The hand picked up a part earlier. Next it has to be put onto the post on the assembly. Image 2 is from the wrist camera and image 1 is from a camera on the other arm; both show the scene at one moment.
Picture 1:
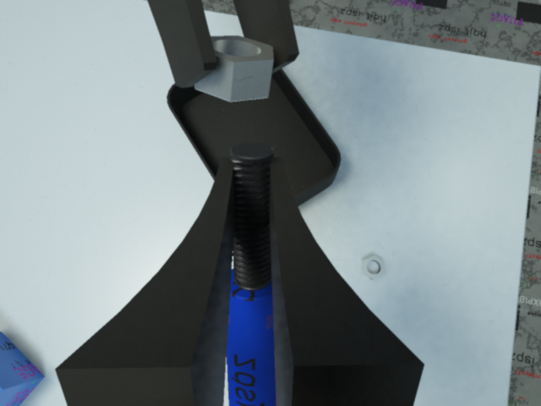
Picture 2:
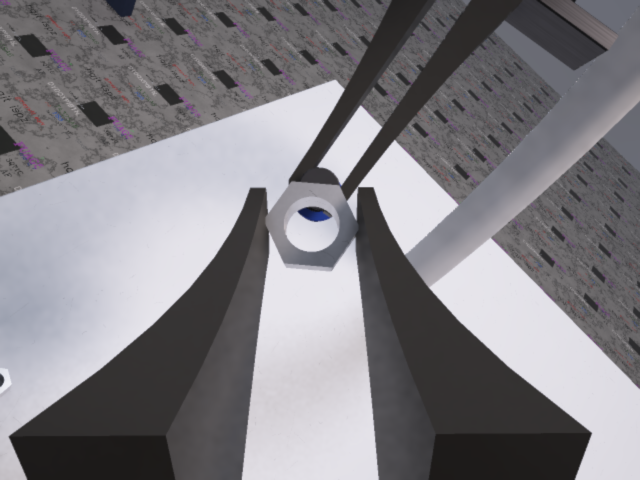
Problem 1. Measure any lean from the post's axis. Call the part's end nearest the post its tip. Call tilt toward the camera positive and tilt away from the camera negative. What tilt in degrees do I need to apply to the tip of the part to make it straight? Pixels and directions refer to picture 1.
+9°
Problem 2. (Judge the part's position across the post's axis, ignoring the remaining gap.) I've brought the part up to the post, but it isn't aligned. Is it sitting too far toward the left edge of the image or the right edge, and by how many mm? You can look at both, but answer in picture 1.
The left edge, 4.7 mm
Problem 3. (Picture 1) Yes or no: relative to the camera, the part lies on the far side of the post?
Yes
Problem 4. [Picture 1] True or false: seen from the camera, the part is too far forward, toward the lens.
False
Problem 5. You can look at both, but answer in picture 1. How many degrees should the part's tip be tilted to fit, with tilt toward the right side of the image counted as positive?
7°
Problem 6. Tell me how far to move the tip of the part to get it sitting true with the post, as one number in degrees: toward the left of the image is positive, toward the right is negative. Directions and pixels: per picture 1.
-7°
